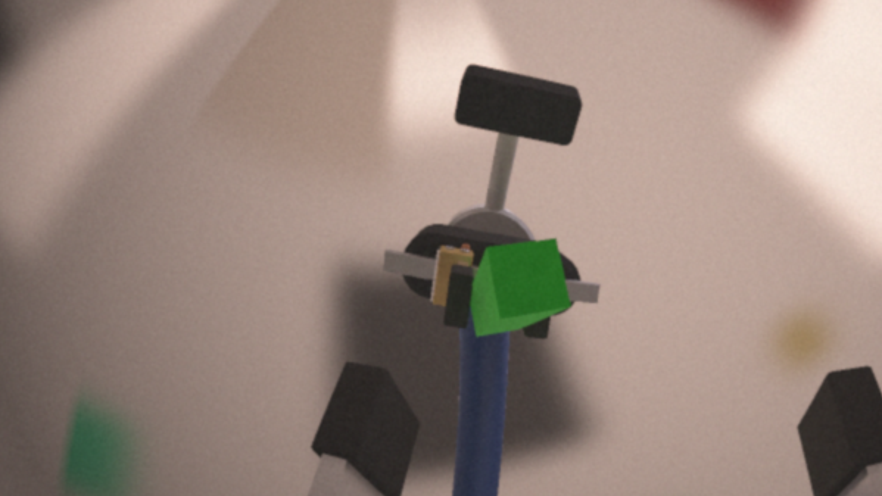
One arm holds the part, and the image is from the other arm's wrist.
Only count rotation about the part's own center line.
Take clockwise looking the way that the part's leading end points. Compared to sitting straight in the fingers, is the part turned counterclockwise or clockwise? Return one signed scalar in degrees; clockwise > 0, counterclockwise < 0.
17
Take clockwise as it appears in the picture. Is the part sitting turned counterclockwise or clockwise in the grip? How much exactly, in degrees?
Counterclockwise, 17°
